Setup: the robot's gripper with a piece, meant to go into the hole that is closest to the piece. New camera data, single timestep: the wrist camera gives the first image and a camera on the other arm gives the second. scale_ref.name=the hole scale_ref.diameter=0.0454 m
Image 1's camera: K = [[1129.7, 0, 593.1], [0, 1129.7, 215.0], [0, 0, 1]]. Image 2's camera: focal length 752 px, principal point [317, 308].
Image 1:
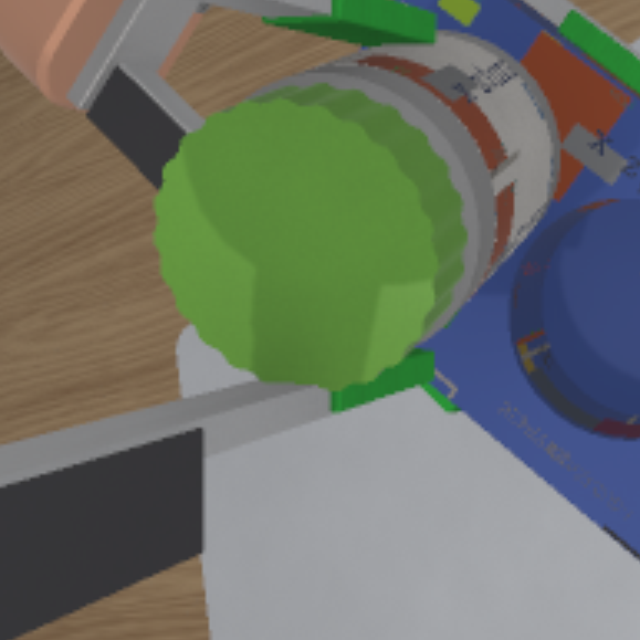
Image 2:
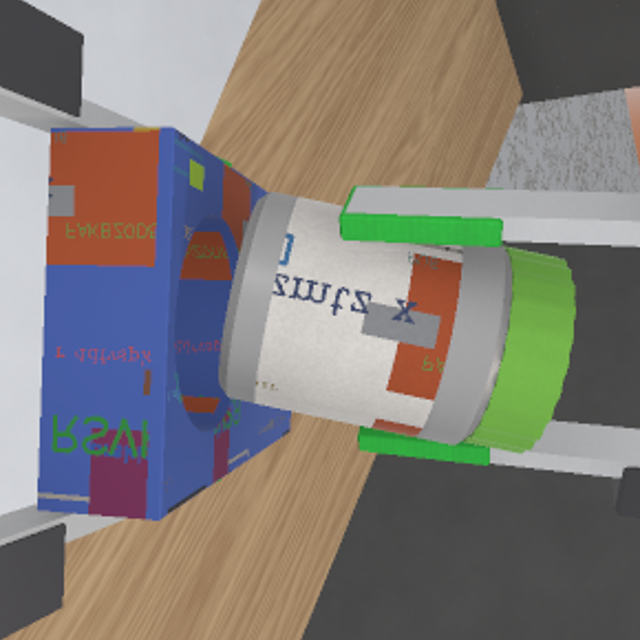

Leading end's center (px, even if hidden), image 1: [449, 146]
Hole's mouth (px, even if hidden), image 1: [431, 167]
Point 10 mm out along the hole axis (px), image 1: [410, 166]
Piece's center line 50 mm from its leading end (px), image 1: [335, 222]
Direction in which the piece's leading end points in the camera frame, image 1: [0.22, -0.28, 0.93]
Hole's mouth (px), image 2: [214, 323]
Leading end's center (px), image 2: [242, 292]
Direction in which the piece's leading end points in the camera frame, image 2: [-0.98, -0.21, 0.00]
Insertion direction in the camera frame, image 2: [-0.98, -0.03, 0.18]
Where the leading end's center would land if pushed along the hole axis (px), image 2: [219, 292]
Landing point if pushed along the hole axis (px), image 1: [459, 147]

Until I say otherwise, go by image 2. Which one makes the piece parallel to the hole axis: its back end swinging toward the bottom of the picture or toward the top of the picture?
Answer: Up

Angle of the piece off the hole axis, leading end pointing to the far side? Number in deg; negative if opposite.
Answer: -10

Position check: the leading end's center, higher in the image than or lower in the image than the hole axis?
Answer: Higher

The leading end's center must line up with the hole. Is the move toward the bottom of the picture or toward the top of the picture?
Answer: Down

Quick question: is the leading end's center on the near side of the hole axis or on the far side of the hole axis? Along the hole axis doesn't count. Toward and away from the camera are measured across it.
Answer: Far side

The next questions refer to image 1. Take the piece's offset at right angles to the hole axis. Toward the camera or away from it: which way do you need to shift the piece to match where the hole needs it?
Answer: Away

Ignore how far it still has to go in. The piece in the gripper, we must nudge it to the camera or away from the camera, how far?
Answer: Away from the camera, 5.7 mm.
